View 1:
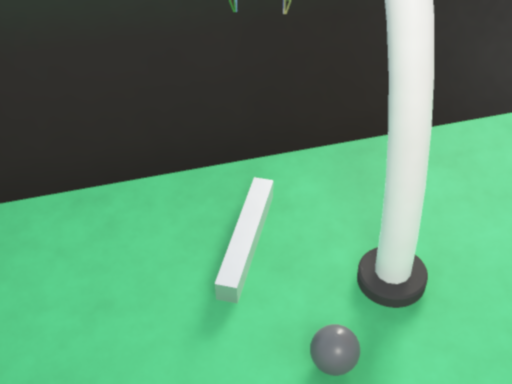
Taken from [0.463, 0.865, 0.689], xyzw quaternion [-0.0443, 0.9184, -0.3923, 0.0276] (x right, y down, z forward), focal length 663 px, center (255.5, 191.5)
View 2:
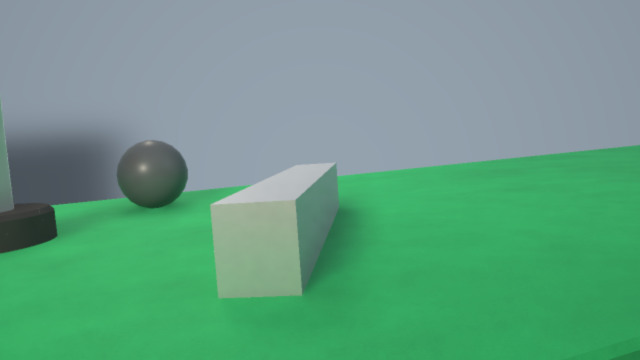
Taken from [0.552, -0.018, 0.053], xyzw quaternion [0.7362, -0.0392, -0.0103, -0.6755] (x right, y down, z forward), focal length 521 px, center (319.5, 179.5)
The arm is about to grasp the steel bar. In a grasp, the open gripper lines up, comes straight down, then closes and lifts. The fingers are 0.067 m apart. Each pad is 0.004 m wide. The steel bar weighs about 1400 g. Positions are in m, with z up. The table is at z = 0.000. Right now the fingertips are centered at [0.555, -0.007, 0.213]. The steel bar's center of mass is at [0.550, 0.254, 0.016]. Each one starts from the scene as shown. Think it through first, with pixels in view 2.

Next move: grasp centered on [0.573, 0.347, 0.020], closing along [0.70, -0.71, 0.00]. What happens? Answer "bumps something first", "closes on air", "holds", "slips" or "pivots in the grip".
Open fingertips: [296, 179] and [367, 180]
Their height above the table: 0.020 m
Way in: clear.
The fingers overlap it by 0.012 m from their tips.
They meet a corner or a slope.
That's too steep for friction to hold.
Answer: slips

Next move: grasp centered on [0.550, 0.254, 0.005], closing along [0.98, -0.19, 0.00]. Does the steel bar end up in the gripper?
Open fingertips: [238, 228] and [363, 223]
Their height above the table: 0.005 m
Way in: clear.
The fingers overlap it by 0.027 m from their tips.
Width at the pads: 0.028 m
Once gripped, the pads press on it head-on.
Weight: about 1400 g
Center of mass: [298, 206], 0.001 m horizontally from the middle of where it's gripped
The pads can hold that.
Answer: Yes

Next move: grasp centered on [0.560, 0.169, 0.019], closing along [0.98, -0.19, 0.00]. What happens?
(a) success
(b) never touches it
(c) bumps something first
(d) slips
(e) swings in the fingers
Open fingertips: [236, 232] and [418, 224]
Their height above the table: 0.019 m
Way in: a finger hits the steel bar at [229, 199].
Answer: c

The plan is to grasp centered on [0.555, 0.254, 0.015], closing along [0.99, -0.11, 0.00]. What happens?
Open fingertips: [245, 211] and [372, 204]
Their height above the table: 0.015 m
Way in: clear.
The fingers overlap it by 0.017 m from their tips.
Width at the pads: 0.028 m
Once gripped, the pads press on it head-on.
Weight: about 1400 g
Center of mass: [298, 206], 0.000 m horizontally from the middle of where it's gripped
The pads can hold that.
Answer: It's held firmly, and lifts cleanly.
